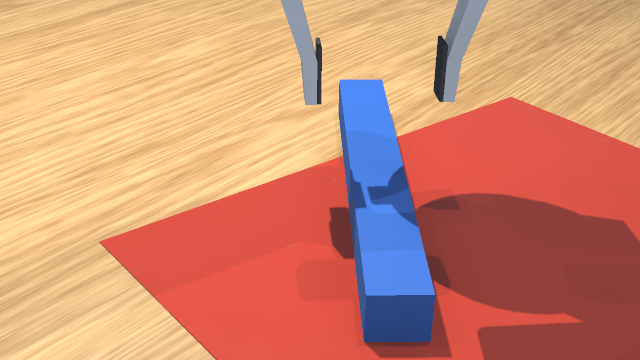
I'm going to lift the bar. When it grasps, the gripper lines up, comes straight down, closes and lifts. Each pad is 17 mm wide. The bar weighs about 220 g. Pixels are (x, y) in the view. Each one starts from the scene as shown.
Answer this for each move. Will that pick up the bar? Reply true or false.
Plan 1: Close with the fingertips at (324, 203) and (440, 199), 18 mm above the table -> true
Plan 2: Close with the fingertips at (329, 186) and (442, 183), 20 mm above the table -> true
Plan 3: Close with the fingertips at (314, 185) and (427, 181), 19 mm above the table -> true
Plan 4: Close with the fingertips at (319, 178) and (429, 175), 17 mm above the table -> true
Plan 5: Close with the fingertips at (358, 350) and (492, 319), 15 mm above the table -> false
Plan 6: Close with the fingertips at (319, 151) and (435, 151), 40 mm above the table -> false
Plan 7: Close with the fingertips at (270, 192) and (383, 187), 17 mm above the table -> false
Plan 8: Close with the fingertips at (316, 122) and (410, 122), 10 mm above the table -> true
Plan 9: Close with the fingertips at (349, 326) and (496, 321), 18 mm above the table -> false
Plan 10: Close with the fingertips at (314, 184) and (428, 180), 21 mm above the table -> true
